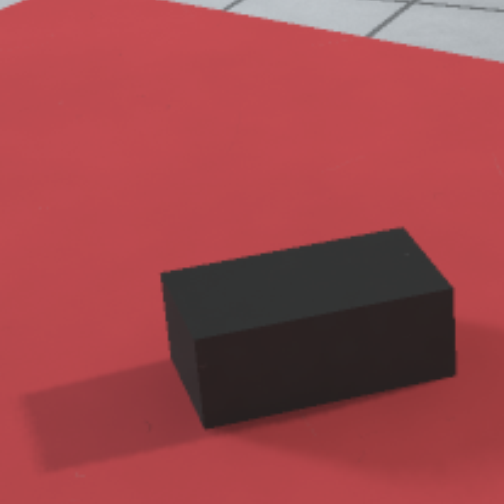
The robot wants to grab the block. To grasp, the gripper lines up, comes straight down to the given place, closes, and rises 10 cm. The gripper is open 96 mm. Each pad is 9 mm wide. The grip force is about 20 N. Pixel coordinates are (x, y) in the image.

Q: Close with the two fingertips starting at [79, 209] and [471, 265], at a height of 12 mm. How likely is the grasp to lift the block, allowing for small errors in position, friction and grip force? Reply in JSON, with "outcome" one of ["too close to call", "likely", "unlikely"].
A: {"outcome": "unlikely"}
